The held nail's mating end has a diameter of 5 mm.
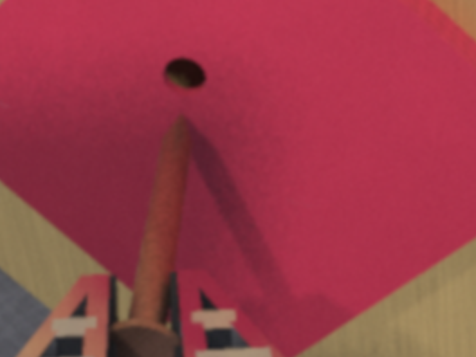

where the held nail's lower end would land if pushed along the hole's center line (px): (182, 111)
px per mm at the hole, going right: 6.0
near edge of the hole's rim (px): (190, 59)
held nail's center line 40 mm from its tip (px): (150, 304)
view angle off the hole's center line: 35°
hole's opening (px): (184, 76)
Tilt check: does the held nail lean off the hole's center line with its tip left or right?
left
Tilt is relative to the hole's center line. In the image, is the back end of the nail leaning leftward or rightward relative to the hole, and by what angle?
Rightward, 6°
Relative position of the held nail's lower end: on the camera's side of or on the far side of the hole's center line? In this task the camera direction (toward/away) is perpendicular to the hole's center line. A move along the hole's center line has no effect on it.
far side
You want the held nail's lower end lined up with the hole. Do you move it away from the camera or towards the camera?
towards
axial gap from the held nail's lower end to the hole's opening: 1.1 mm
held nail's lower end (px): (181, 115)
